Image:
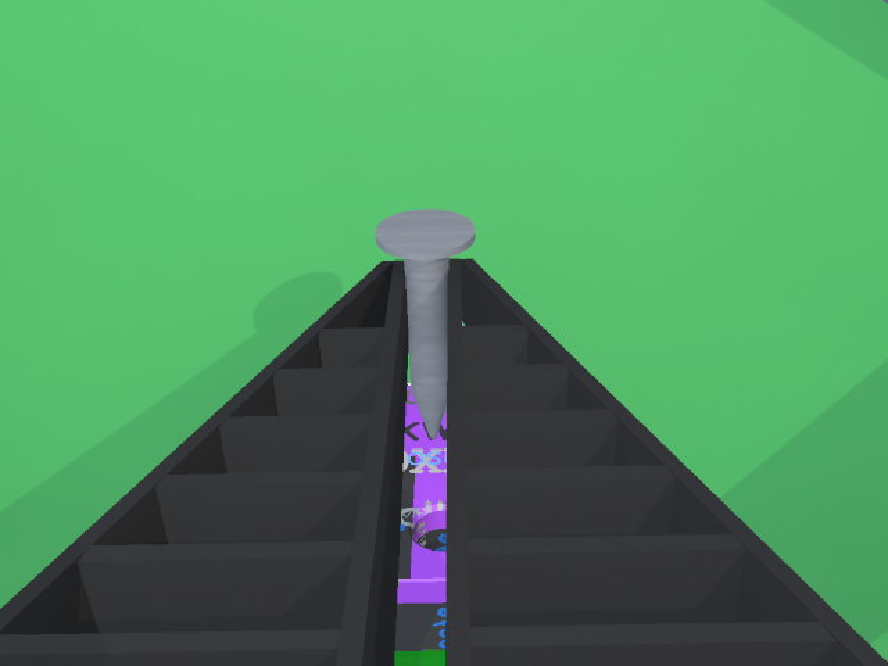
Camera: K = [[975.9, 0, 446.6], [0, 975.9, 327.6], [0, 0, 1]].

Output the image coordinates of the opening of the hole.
(442, 526)
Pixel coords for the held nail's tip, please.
(433, 437)
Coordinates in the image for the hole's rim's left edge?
(413, 528)
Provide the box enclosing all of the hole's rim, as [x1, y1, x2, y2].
[413, 506, 472, 547]
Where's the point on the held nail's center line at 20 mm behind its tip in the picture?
(428, 316)
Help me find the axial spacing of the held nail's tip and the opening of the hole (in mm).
11.8
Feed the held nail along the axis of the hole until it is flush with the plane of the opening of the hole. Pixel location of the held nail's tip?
(435, 500)
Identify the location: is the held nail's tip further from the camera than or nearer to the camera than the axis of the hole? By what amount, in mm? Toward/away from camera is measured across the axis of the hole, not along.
5.7 mm further
